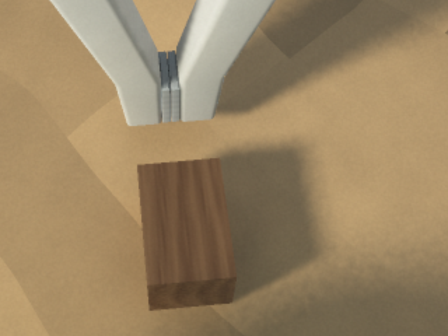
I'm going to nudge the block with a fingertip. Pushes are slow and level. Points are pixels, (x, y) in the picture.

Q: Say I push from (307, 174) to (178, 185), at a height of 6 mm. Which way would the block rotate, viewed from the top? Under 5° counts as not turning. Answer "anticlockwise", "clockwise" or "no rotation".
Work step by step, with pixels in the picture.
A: In the picture, it goes mostly left.
The center of mass is at (184, 234).
The push's line passes above the center of mass.
Pushing left, above the center of mass, turns it counterclockwise.
Answer: anticlockwise
